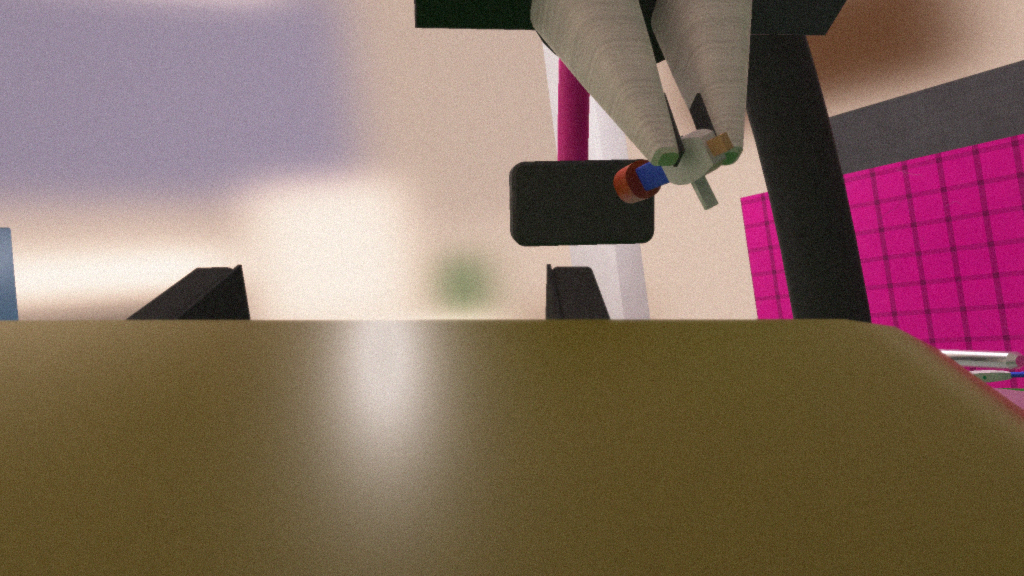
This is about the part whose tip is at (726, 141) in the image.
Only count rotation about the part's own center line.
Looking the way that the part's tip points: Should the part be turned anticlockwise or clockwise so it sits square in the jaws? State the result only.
Anticlockwise
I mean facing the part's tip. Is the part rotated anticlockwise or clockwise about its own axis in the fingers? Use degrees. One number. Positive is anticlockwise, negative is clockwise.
+26
